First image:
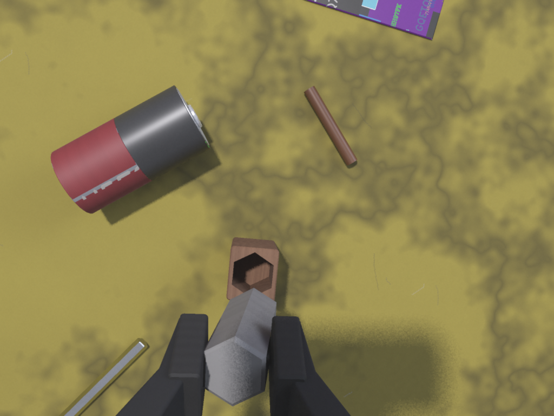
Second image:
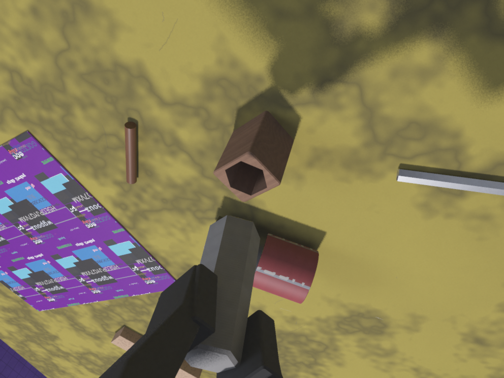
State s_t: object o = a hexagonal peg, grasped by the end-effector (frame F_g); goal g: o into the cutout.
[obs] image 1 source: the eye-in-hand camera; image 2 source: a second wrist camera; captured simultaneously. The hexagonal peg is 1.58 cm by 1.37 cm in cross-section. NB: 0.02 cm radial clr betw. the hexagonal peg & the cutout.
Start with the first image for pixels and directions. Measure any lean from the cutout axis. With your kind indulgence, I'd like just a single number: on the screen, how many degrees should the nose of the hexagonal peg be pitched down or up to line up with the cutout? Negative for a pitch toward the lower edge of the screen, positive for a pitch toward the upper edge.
-2°
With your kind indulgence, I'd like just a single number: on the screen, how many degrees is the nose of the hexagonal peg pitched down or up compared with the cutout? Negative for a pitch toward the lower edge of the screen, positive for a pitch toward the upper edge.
+2°
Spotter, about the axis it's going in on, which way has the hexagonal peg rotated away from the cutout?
Counterclockwise
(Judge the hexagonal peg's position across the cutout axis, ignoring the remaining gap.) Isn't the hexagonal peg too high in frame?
No
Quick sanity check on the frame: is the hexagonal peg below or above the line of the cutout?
Below
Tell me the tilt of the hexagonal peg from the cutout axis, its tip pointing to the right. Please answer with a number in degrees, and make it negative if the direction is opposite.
7
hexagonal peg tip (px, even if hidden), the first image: (253, 313)
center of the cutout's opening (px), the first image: (252, 275)
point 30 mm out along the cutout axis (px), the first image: (254, 295)
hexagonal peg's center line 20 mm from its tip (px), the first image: (244, 337)
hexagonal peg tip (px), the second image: (235, 229)
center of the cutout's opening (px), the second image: (246, 178)
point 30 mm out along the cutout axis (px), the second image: (220, 242)
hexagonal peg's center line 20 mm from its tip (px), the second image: (223, 286)
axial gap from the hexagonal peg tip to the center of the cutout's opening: 27.4 mm
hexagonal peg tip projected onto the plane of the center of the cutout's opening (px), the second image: (257, 172)
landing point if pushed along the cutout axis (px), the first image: (251, 291)
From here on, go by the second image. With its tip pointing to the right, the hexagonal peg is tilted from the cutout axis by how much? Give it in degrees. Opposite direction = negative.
-7
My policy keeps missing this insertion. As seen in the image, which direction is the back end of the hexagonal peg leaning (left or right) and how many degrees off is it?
Right, 7 degrees
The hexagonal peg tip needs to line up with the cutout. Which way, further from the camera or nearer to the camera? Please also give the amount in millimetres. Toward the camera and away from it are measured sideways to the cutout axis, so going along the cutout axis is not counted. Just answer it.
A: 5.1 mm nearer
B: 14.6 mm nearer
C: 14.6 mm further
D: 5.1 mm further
D
